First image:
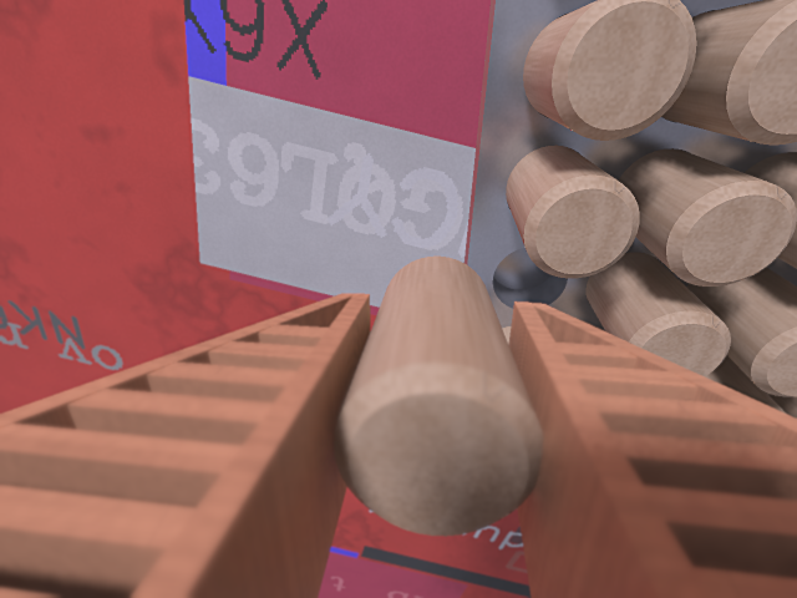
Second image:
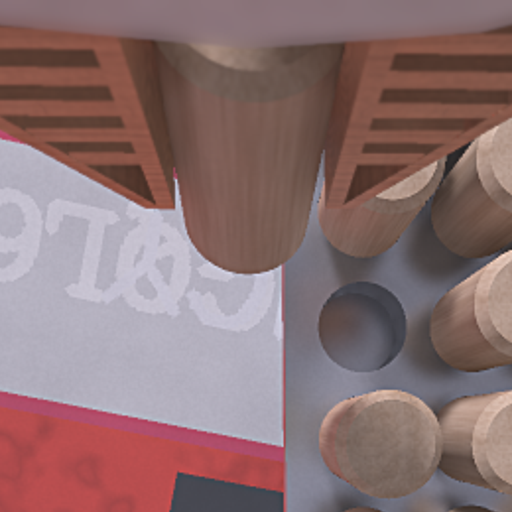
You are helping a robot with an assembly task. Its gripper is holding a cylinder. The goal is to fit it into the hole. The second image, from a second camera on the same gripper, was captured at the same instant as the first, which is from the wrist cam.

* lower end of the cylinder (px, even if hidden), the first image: [436, 304]
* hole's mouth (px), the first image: [529, 280]
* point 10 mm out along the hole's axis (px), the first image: [536, 298]
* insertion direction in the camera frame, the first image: [0.12, -0.51, 0.85]
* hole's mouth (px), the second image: [362, 327]
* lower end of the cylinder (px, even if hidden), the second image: [246, 221]
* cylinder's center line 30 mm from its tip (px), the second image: [248, 90]
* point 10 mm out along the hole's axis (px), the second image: [370, 320]
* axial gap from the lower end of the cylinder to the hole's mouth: 35.8 mm
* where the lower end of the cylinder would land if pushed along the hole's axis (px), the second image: [249, 273]
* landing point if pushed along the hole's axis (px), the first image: [440, 236]

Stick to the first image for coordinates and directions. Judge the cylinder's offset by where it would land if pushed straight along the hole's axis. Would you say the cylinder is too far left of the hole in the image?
Yes

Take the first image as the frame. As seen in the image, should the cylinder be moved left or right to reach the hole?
Right

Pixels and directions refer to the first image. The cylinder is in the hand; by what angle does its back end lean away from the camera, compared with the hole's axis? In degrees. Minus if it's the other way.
-10

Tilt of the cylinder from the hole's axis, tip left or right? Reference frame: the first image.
left

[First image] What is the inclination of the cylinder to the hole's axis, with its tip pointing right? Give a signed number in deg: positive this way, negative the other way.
-4

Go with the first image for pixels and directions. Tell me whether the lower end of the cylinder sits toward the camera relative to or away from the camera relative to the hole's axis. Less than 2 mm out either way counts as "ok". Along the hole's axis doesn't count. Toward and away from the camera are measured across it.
toward

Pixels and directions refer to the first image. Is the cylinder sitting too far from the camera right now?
No
